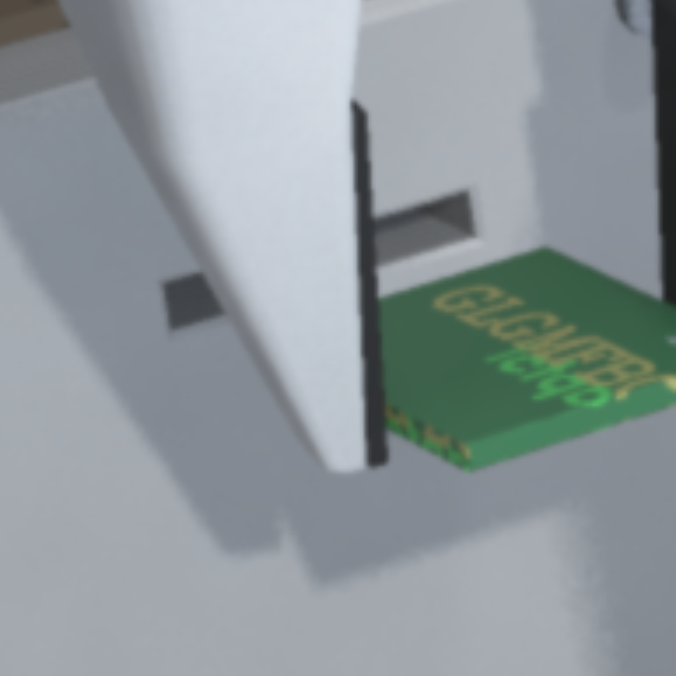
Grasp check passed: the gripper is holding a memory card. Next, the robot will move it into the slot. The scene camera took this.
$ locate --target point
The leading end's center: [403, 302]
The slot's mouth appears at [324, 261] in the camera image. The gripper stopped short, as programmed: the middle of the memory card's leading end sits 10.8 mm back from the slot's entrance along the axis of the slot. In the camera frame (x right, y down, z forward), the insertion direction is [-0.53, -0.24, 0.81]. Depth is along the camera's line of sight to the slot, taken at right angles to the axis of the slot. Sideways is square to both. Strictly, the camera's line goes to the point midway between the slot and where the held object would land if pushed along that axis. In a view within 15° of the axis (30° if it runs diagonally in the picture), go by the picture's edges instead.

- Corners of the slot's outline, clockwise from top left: [165, 285], [472, 191], [479, 239], [173, 333]
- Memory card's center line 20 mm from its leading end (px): [535, 368]
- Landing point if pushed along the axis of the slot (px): [336, 269]
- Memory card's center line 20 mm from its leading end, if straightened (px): [535, 368]
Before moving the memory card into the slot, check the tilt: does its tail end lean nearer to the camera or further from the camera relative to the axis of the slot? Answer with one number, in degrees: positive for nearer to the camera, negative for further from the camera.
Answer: 0
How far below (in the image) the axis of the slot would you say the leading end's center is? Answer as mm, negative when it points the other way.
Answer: 0
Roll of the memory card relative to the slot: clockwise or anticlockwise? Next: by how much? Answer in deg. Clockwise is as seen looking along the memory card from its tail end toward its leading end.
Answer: 0 degrees
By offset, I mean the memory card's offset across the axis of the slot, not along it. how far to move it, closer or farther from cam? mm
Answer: closer, 1 mm
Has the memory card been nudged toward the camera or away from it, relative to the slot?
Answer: Away from it
